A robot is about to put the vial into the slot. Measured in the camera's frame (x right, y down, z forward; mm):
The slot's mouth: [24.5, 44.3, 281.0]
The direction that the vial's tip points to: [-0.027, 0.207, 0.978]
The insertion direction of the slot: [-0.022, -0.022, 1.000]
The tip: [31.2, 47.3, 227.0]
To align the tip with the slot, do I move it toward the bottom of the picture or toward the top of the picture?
up
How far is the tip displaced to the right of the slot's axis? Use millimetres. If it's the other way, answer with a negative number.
5.6
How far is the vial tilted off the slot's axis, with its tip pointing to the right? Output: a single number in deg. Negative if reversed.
0
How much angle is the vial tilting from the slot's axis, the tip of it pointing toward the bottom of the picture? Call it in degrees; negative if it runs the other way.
13
